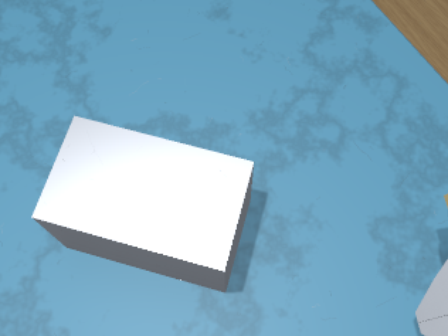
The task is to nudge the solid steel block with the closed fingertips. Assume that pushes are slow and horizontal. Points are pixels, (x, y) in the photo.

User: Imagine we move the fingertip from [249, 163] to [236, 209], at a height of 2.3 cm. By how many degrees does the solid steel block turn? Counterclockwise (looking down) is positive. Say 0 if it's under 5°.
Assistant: -18
